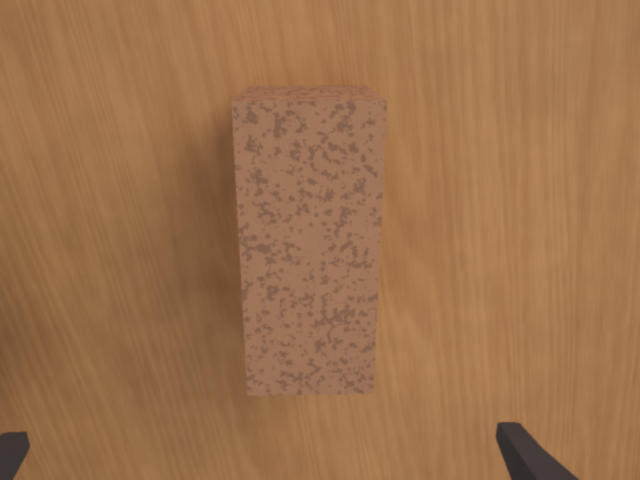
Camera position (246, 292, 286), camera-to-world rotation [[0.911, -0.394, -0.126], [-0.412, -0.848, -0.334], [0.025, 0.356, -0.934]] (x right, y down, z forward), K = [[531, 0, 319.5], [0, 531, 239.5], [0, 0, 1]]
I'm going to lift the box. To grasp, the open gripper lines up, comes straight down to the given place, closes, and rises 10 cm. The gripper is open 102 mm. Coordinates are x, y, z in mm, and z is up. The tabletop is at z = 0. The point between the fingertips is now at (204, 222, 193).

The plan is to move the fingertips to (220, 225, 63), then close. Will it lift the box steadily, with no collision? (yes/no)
yes
